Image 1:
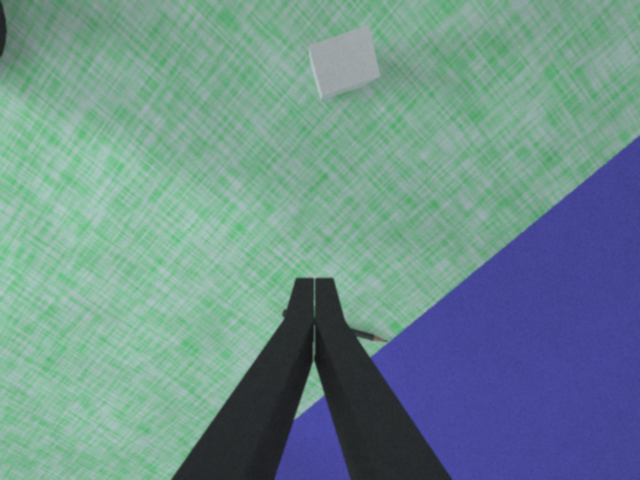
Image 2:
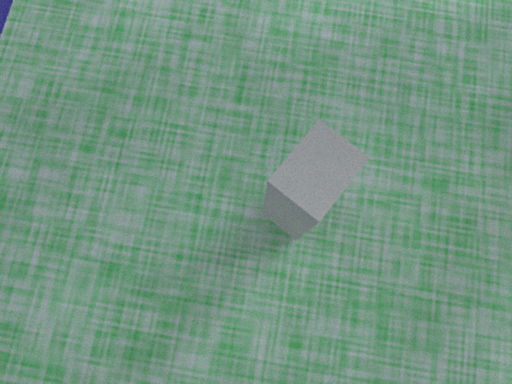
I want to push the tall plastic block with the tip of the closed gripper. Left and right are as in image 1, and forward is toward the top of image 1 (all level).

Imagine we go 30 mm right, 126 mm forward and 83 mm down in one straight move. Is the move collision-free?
Yes
